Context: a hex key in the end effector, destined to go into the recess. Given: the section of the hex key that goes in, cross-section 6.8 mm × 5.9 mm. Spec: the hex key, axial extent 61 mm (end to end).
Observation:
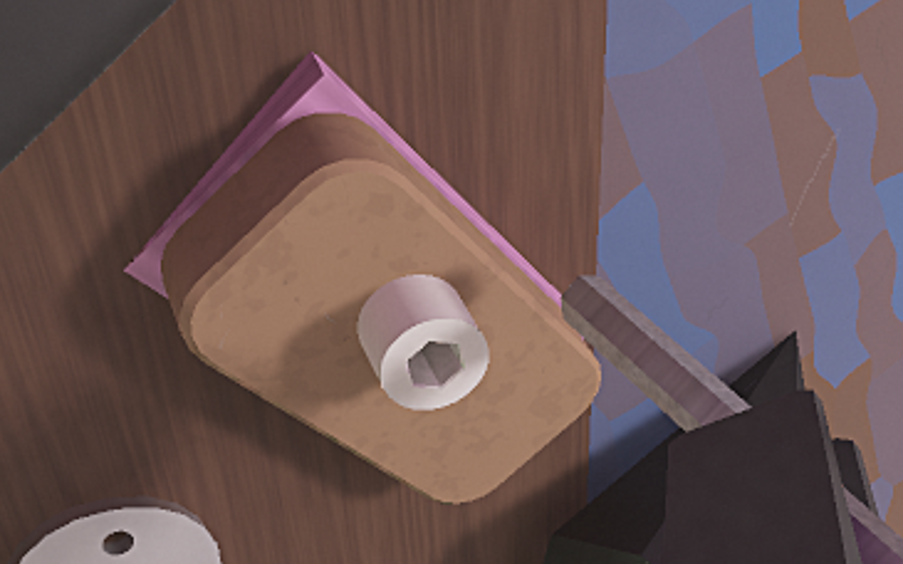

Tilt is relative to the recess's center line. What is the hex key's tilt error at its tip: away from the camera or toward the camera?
The tip is off by 5° toward the camera.
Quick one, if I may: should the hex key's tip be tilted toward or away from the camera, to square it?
Away
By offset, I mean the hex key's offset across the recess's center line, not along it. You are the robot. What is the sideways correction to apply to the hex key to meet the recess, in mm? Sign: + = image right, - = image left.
-19.4 mm
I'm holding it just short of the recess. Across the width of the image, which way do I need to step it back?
To the left.
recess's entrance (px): (435, 365)
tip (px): (579, 296)
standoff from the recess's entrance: 2.0 mm
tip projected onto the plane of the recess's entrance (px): (573, 286)
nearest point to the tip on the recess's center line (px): (441, 375)
